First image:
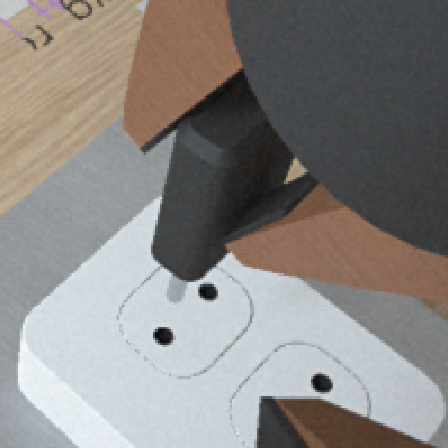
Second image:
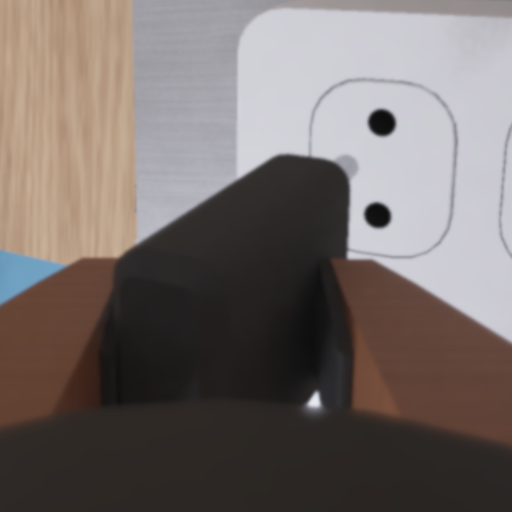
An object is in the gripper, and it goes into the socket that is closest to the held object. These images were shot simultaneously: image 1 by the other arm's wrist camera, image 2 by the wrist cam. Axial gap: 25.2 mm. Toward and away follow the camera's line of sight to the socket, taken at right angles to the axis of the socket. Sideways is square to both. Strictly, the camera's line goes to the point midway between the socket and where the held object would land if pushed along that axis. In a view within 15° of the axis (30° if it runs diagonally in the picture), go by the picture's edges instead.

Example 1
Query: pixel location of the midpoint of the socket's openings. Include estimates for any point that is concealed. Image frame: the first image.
(186, 313)
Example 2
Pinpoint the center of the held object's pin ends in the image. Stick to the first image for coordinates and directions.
(199, 272)
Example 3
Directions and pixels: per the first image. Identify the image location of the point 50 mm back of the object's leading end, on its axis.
(239, 144)
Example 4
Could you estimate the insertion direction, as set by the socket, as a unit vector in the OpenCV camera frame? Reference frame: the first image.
[0.00, 0.49, 0.87]
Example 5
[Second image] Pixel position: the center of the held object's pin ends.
(344, 219)
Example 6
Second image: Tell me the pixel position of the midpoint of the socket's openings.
(379, 169)
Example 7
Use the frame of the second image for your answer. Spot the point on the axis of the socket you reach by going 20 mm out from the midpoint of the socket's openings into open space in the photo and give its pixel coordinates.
(356, 200)
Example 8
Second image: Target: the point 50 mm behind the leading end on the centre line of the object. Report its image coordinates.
(217, 347)
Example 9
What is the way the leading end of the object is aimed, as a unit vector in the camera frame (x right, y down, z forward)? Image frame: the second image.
[0.42, -0.21, 0.88]
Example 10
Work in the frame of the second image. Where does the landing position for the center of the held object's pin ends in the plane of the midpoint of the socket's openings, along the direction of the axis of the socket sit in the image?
(375, 178)
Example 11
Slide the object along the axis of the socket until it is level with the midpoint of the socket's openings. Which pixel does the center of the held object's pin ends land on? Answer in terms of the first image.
(179, 316)
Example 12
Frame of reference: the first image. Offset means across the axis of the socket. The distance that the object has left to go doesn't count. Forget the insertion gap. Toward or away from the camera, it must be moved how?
Away from the camera
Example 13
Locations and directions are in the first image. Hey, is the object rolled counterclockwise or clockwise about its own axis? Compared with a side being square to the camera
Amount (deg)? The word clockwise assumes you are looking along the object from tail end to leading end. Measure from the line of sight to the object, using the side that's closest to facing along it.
clockwise, 24 degrees
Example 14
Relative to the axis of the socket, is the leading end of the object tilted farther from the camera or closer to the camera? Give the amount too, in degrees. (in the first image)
closer, 1 degree
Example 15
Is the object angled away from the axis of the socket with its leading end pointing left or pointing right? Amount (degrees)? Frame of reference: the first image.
right, 3 degrees
